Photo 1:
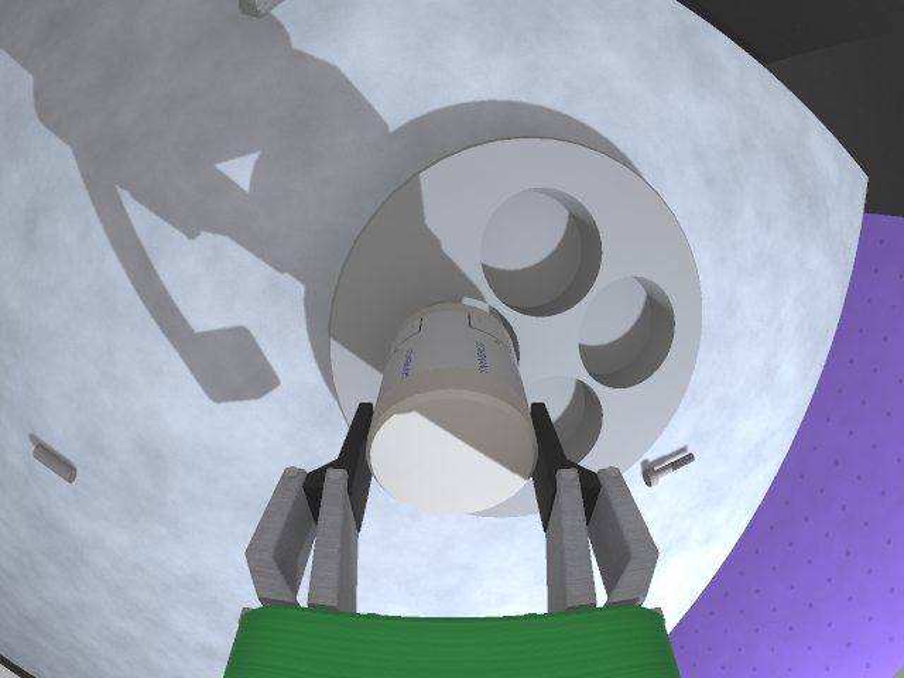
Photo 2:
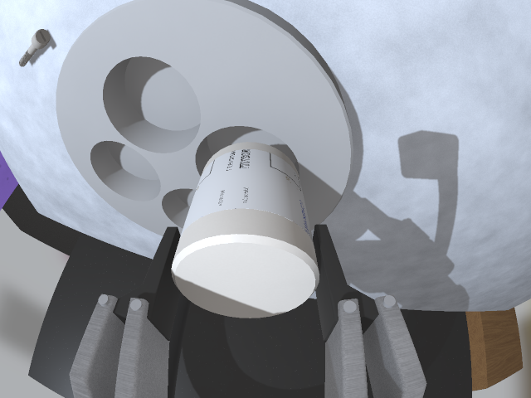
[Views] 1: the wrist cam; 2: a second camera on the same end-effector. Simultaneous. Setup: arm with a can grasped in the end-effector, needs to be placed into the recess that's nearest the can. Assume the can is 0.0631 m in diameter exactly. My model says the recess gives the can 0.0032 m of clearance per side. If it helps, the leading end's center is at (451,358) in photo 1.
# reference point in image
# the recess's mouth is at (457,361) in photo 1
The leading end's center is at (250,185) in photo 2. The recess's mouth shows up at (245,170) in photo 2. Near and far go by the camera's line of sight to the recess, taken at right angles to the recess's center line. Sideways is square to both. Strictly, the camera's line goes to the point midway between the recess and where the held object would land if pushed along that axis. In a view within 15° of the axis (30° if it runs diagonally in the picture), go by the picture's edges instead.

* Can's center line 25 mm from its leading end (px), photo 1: (451,385)
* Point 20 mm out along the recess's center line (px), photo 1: (463,374)
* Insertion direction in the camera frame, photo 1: [-0.14, -0.26, 0.95]
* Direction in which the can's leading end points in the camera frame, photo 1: [0.00, -0.46, 0.89]
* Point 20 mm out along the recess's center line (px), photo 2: (240,193)
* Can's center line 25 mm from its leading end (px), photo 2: (248,210)
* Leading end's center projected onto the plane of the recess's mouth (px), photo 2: (252,176)
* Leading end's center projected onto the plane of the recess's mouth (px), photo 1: (449,353)
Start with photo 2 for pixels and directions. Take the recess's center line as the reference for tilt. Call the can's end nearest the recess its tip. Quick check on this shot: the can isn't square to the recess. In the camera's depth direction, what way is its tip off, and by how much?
Away from the camera, 14°
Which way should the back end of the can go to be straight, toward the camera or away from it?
Away from the camera, by 14°.
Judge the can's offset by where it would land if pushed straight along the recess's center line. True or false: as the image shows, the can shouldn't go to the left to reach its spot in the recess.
False
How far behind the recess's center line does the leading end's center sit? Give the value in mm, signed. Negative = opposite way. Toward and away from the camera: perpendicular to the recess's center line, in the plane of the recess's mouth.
4
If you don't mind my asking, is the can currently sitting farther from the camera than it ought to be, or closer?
farther
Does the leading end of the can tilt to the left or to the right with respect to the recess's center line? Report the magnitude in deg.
5° left
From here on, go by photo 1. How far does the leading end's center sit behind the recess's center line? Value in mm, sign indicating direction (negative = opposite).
-6
